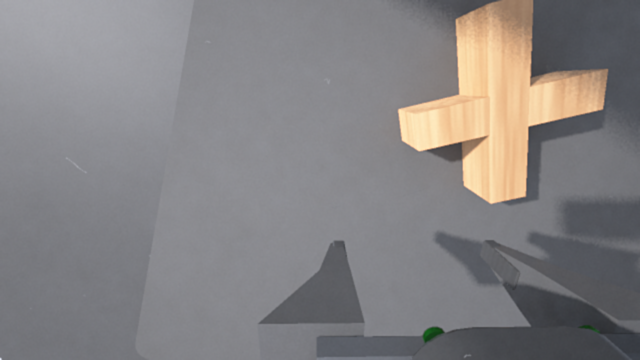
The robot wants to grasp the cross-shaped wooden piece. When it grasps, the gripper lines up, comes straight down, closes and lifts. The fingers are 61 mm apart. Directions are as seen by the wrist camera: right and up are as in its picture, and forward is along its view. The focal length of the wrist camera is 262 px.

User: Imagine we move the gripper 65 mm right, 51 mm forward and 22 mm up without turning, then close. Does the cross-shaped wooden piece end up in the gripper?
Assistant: Yes
